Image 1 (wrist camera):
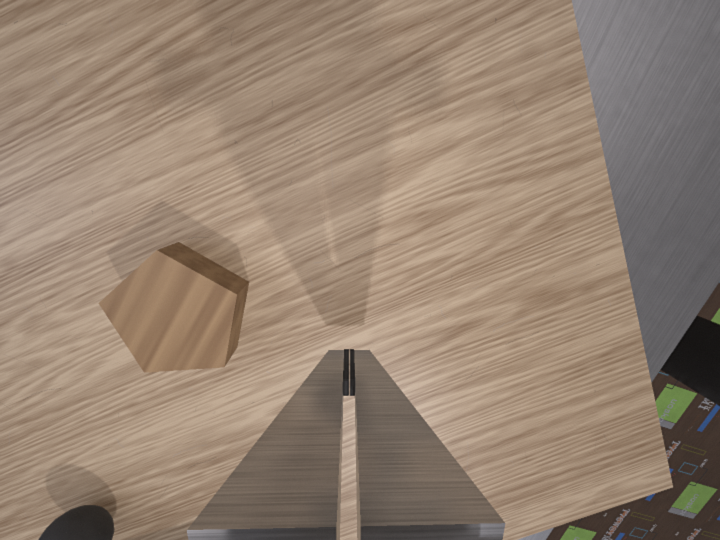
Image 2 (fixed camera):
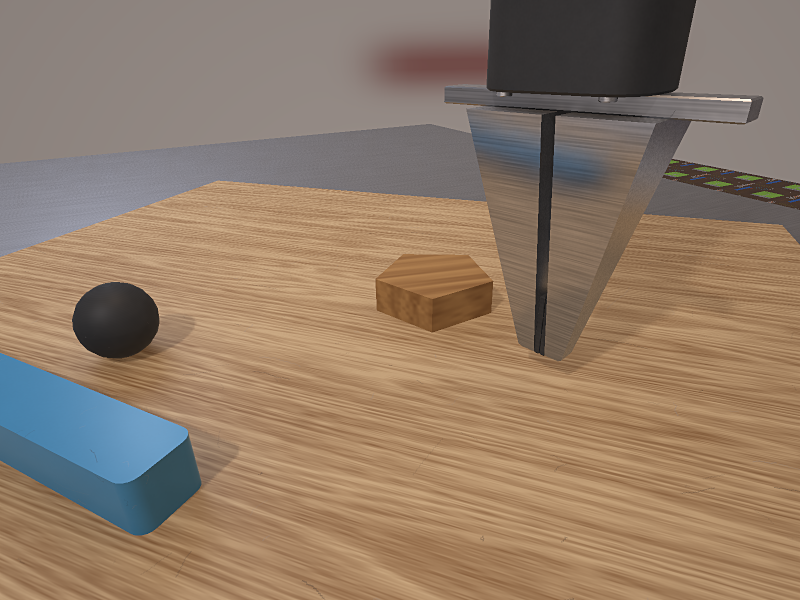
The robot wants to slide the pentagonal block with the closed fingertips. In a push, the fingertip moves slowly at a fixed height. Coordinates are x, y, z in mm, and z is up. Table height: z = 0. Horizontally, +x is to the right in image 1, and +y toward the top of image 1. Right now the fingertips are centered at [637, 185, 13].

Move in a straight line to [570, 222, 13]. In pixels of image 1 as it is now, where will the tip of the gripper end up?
[195, 283]

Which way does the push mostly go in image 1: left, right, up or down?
left

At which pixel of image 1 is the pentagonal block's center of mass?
[182, 311]

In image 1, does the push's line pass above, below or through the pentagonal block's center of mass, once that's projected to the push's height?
Above it

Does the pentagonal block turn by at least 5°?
Yes.
